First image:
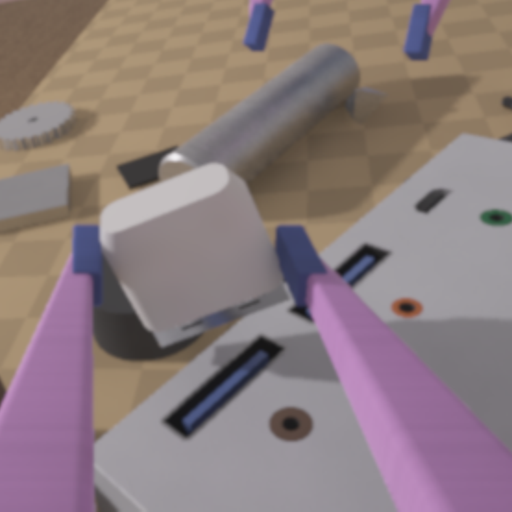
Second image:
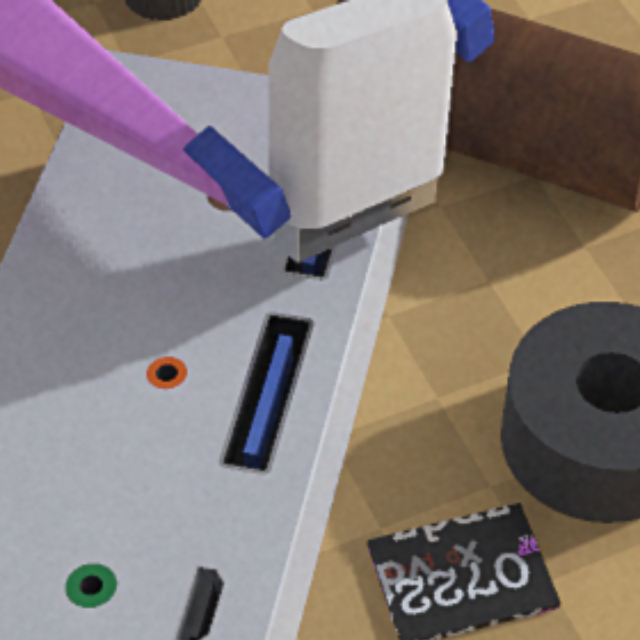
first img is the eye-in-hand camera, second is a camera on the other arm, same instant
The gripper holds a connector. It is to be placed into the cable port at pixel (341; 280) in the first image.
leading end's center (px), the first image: (222, 313)
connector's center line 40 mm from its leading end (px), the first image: (163, 198)
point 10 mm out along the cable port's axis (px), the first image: (335, 250)
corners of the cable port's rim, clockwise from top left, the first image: (288, 311), (365, 243), (390, 252), (313, 323)
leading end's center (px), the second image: (356, 223)
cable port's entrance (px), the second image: (268, 390)
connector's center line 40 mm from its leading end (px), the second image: (366, 17)
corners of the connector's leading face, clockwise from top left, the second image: (272, 244), (410, 185), (435, 202), (297, 263)
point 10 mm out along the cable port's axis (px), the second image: (264, 355)
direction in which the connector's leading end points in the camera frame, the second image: [-0.07, 0.66, 0.75]
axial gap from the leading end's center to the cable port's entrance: 9.1 mm
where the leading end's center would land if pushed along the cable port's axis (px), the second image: (356, 256)
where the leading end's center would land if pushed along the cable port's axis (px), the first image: (228, 341)
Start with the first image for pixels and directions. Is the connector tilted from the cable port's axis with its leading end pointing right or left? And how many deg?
right, 9.4°
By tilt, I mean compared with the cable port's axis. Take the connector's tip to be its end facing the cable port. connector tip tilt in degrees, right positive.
9.4
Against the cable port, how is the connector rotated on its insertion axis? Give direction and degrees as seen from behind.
Clockwise 37.3°
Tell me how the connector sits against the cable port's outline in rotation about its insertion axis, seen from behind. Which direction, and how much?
Clockwise, 37.3 degrees
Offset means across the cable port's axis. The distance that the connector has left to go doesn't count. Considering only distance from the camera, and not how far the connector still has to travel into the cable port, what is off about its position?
It is too close to the camera
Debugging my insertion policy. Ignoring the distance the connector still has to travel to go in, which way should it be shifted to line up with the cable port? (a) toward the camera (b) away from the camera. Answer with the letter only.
b
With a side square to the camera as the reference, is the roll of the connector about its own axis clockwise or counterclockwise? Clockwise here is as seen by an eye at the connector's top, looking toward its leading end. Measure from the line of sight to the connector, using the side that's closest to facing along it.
clockwise
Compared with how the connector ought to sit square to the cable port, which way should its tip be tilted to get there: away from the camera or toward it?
Toward it
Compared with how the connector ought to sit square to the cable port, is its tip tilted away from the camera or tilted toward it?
Away from the camera
